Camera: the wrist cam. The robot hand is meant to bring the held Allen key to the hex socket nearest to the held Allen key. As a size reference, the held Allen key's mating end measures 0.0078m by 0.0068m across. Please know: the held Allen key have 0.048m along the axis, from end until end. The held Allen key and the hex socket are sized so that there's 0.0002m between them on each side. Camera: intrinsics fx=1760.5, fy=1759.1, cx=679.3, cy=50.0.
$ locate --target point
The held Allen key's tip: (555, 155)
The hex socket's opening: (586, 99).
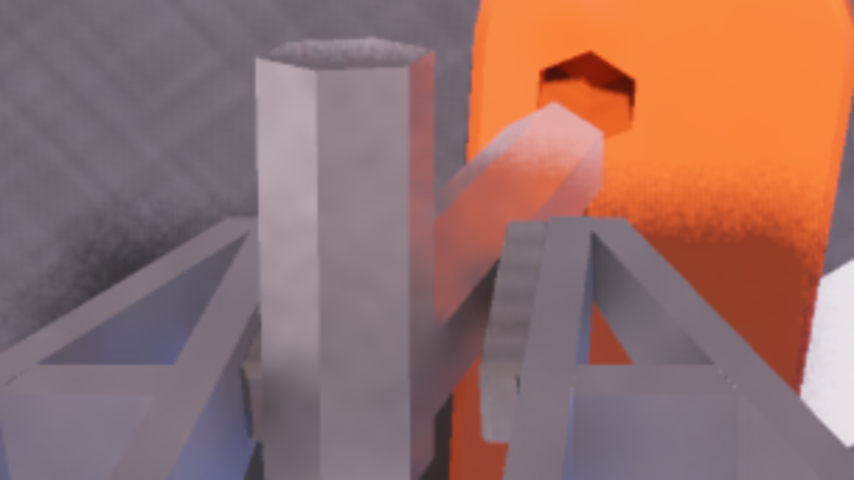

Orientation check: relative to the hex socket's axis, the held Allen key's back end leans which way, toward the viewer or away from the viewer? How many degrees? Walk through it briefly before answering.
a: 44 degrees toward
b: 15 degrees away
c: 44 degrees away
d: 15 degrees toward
Tip at (555, 155)
30 mm back along its center line: (435, 290)
If it were straight, that would be at (503, 434)
The difference has a component of 114.8 px toward the viewer
At about 14.91 px/mm, that's 114.8 / 14.91 = 7.7 mm
Its back end leans asin(7.7 / 30) = 15° that way, so its tip points away from the viewer
Final answer: d

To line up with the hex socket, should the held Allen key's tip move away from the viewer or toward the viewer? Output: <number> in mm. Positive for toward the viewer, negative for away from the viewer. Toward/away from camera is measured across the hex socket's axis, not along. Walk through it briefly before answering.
Tip at (555, 155), hex socket at (586, 99)
Gap along the axis ≈ 8.6 mm
Pushed straight in, it lands at (566, 96)
Its miss has a component of 0.1 px toward the viewer
Scale that way ≈ 11.81 px/mm
Offset = 0.1 / 11.81 = 0.0 mm
Final answer: 0.0

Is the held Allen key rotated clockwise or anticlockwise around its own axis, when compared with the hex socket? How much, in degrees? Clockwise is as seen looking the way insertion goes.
Anticlockwise, 6 degrees

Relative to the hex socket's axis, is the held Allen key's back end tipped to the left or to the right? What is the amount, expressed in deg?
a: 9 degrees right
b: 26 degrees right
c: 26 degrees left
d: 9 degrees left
d
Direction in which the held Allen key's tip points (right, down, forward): [0.14, -0.18, 0.97]
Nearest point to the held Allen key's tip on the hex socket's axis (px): (576, 158)
